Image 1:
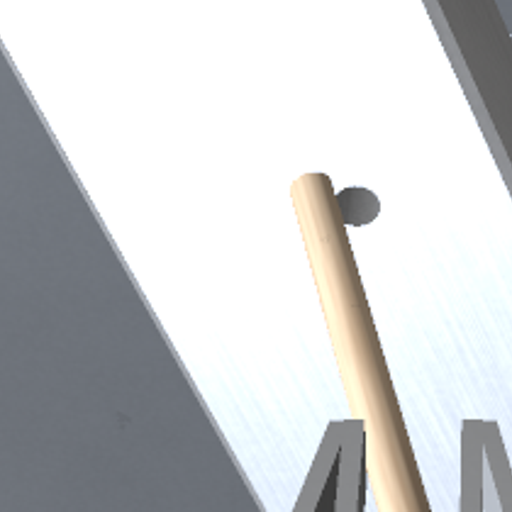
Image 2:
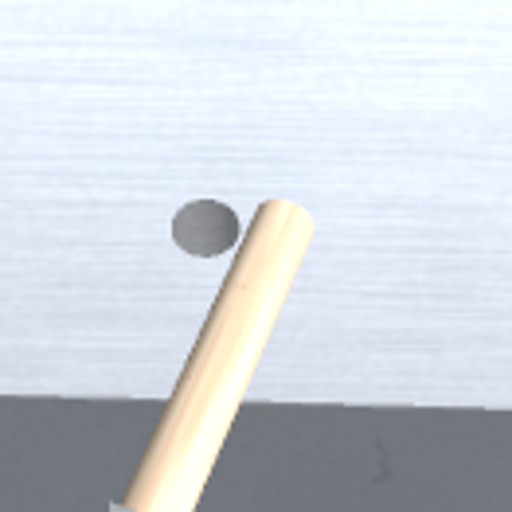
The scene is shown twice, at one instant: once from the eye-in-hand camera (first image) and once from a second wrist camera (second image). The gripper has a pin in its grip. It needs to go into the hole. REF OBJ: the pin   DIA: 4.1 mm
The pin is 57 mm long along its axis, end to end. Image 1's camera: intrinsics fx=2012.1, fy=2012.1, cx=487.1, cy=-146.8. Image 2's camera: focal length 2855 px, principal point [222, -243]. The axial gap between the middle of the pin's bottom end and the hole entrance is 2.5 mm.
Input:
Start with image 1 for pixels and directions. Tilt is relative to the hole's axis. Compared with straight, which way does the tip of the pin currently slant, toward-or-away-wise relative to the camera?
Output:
Toward the camera
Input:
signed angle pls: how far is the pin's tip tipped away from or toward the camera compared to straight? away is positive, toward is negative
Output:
-11°
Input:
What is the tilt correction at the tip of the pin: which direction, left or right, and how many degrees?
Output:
Right, 18°
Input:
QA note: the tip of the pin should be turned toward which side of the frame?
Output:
Right
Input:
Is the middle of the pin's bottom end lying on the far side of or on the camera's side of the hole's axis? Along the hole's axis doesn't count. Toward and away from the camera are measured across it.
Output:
camera's side
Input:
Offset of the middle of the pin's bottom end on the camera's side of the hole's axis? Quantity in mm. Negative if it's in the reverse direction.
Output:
3.3
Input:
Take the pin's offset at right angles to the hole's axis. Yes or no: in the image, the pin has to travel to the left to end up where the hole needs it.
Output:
No
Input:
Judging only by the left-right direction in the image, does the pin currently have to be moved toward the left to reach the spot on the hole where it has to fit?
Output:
No
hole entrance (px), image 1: [356, 206]
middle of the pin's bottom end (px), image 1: [310, 187]
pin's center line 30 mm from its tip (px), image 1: [387, 452]
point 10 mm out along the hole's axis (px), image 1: [349, 270]
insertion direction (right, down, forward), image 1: [0.00, -0.42, 0.91]
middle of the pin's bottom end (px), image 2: [284, 222]
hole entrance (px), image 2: [205, 228]
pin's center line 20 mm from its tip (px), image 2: [184, 446]
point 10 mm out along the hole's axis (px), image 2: [204, 318]
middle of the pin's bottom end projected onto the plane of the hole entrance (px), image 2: [283, 201]
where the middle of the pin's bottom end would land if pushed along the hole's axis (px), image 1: [312, 171]
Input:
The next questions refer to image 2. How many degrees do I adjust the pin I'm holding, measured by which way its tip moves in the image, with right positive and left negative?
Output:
-19°
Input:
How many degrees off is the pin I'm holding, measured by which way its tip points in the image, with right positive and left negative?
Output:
19°
